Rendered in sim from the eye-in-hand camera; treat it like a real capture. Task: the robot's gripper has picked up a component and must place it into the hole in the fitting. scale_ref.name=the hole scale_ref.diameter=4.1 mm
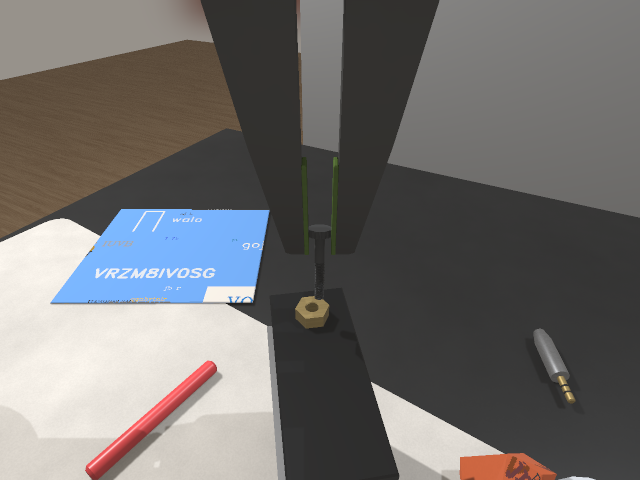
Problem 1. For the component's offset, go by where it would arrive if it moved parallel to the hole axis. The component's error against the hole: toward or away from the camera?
Toward
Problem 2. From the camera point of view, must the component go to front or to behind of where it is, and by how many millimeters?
To behind, 2 mm
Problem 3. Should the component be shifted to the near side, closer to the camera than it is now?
No
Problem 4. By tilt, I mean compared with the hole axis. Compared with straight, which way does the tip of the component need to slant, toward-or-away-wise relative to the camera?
Away from the camera
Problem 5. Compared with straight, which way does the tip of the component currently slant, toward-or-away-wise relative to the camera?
Toward the camera
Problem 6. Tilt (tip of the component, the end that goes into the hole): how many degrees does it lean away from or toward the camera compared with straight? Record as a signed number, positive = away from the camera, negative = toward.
-16°
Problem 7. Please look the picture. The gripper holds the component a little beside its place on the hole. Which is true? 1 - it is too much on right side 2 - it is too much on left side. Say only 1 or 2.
1
